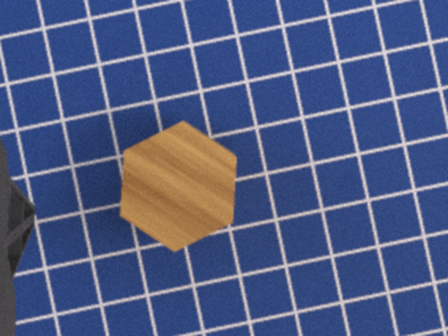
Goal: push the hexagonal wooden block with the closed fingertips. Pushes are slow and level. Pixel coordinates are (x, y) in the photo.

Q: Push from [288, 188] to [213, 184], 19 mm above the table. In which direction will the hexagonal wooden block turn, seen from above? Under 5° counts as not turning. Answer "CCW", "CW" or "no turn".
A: no turn
